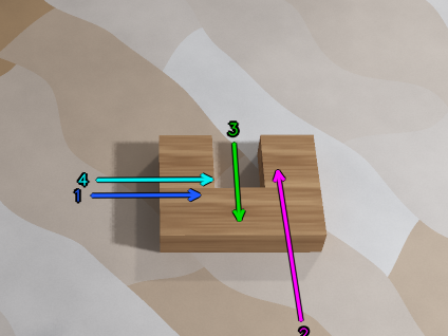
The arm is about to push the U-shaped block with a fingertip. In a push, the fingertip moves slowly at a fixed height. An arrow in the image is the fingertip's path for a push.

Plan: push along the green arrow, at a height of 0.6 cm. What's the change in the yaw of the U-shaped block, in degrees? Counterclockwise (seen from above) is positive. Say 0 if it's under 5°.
0
